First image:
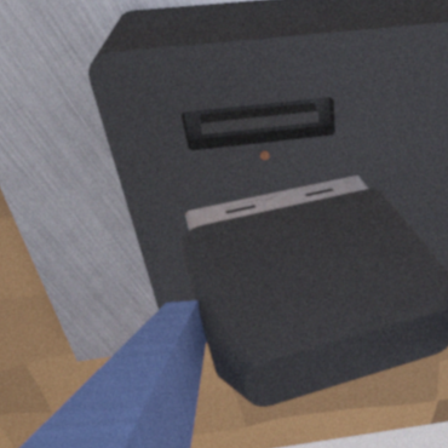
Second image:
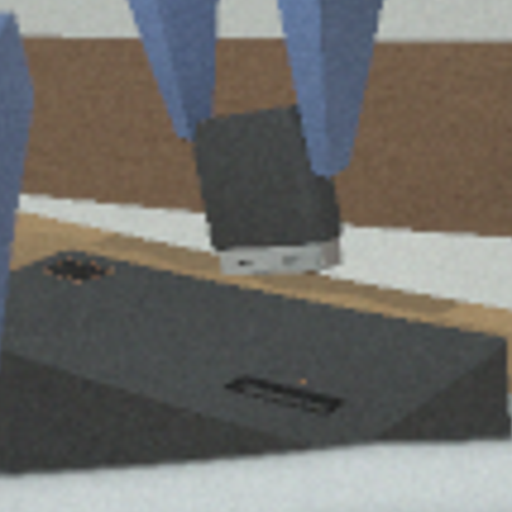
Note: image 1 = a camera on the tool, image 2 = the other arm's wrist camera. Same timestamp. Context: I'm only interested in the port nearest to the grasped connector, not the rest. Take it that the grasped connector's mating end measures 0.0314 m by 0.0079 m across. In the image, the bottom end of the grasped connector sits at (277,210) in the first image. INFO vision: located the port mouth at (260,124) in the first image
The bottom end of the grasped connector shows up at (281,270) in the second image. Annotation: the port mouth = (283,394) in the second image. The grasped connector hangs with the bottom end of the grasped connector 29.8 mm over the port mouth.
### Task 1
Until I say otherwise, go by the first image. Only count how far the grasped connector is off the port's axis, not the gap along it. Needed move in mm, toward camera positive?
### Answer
5 mm
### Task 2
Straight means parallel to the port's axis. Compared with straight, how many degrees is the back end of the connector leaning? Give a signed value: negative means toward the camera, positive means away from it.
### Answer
+6°
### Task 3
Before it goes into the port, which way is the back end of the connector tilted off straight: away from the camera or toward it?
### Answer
The back end is tilted 6° away from the camera.
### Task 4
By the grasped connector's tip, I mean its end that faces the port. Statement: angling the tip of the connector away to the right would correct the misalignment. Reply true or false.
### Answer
true
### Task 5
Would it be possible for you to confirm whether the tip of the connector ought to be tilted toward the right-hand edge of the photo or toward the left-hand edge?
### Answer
It ought to be tilted toward the right-hand edge.
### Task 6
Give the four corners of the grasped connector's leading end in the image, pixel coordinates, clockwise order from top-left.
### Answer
(184,210), (359,174), (359,210), (193,248)
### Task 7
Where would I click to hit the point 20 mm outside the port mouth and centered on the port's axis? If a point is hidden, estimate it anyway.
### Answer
(267,162)
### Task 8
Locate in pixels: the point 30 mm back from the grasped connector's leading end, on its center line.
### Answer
(338,322)
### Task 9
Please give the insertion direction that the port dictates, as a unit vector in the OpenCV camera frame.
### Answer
[-0.17, -0.59, 0.79]
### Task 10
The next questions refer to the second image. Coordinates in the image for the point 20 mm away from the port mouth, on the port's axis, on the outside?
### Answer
(274,316)
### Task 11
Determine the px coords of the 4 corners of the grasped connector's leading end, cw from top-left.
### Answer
(221,276), (244,268), (345,263), (322,271)
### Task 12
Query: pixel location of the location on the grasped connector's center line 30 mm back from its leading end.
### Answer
(256,142)
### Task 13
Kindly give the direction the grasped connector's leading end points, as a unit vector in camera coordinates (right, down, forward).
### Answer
[0.18, 0.98, -0.05]
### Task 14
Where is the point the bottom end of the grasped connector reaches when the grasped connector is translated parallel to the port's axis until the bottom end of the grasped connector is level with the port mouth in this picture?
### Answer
(295,386)
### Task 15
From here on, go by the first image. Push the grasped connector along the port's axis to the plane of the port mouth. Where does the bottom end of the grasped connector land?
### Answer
(266,145)
